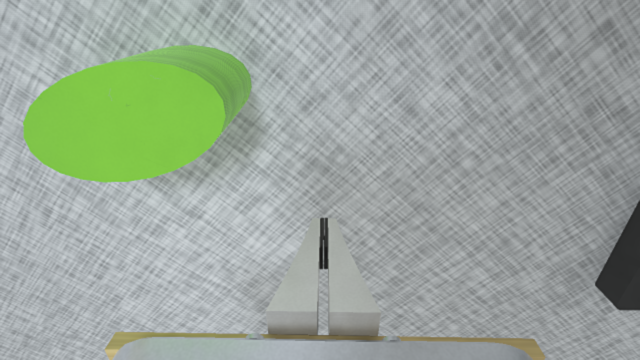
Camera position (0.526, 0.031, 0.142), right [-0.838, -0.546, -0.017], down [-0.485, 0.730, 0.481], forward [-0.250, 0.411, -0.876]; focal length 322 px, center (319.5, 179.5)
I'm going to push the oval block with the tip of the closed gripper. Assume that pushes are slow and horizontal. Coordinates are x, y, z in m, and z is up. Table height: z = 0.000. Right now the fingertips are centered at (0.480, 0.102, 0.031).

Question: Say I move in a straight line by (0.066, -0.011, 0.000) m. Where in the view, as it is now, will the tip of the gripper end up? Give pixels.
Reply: (189, 128)

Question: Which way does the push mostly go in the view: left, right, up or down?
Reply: left

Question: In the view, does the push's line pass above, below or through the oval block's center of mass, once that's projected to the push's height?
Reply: Above it

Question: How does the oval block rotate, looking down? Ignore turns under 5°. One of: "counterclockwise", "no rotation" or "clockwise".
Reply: counterclockwise

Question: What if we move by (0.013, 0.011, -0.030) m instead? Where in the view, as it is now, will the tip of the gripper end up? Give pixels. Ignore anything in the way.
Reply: (292, 195)
